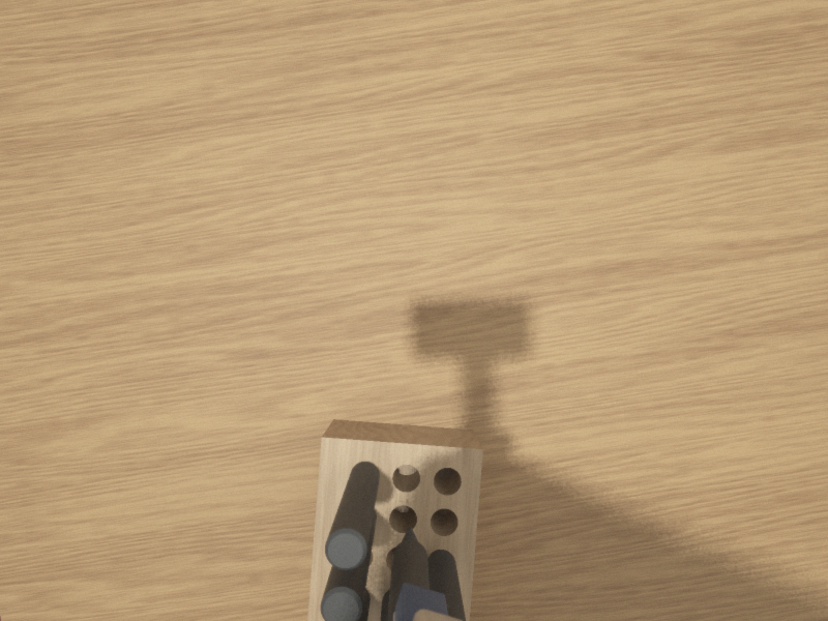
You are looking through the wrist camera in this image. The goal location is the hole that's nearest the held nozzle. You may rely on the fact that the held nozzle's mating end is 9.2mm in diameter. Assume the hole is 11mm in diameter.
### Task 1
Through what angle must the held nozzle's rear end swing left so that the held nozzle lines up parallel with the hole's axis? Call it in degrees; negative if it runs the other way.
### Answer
0
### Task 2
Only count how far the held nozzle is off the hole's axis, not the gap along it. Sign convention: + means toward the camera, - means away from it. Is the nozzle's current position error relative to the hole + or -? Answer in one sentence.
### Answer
The error is +.
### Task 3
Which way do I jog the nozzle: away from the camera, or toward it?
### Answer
away
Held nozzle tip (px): (409, 529)
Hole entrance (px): (403, 519)
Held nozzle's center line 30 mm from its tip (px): (409, 568)
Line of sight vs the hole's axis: 22°
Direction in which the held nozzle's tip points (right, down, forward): [-0.01, 0.00, 1.00]
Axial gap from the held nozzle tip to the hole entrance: 12.9 mm
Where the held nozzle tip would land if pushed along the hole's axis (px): (409, 516)
